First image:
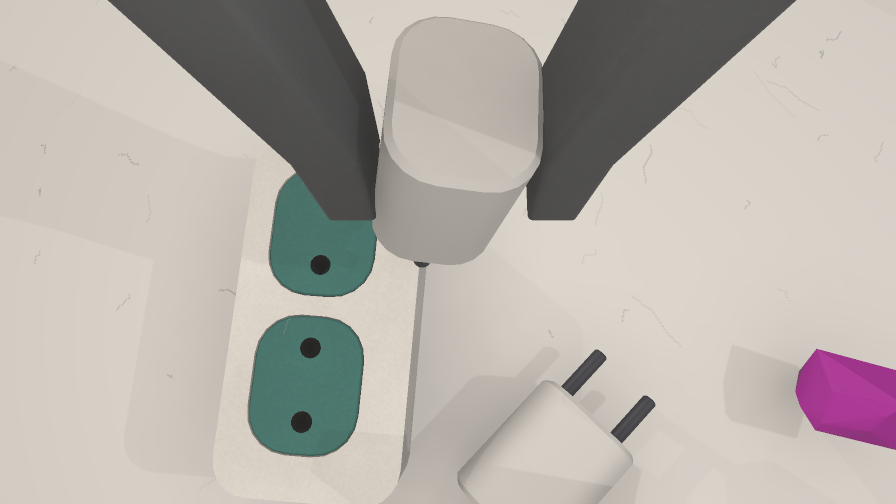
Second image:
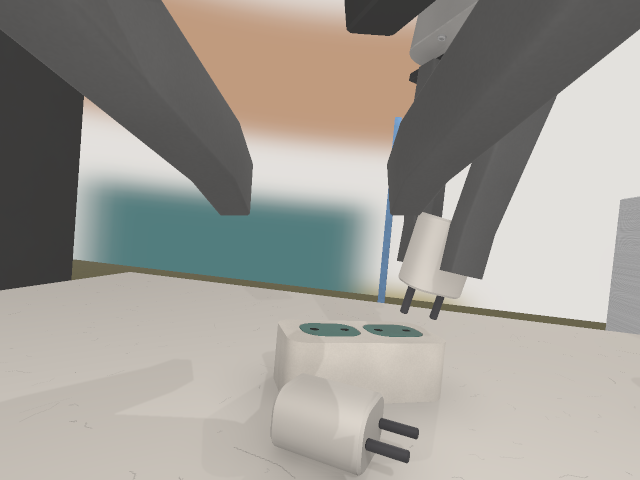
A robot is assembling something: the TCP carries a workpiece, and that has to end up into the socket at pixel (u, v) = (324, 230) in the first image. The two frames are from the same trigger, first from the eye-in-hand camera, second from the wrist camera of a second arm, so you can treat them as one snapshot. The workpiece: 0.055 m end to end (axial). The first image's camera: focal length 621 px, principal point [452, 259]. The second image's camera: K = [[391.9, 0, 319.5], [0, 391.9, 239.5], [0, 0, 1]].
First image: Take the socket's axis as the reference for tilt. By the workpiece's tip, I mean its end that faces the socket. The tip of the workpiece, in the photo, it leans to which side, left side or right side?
left
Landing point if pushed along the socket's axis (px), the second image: [415, 344]
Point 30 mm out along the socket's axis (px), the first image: [297, 200]
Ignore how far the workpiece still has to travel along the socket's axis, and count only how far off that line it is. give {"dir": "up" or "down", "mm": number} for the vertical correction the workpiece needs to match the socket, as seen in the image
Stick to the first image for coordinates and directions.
{"dir": "up", "mm": 1.9}
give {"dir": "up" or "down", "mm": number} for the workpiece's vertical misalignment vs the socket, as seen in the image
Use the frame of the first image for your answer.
{"dir": "down", "mm": 1.9}
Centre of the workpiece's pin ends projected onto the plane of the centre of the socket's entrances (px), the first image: [427, 237]
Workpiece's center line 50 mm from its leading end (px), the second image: [447, 230]
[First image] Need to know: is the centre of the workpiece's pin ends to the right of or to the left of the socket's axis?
Right
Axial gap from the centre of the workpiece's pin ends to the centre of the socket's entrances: 0.0160 m
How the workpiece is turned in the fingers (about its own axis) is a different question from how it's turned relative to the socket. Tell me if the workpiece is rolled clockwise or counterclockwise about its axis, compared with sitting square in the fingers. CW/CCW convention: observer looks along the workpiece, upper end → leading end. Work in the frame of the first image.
Clockwise
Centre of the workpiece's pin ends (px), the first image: [424, 223]
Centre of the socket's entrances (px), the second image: [392, 330]
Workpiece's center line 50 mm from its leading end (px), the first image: [462, 114]
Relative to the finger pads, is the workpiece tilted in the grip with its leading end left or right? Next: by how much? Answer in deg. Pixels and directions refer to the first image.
Left, 10°
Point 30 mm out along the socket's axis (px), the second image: [397, 282]
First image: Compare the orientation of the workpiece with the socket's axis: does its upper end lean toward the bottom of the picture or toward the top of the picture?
Up
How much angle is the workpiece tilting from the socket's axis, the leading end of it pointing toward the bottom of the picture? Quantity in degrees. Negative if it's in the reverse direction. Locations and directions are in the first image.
8
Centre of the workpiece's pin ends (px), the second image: [418, 315]
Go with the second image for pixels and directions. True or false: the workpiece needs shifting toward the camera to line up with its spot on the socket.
False
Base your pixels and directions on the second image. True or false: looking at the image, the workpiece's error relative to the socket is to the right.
True
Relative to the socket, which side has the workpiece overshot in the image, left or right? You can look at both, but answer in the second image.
Right
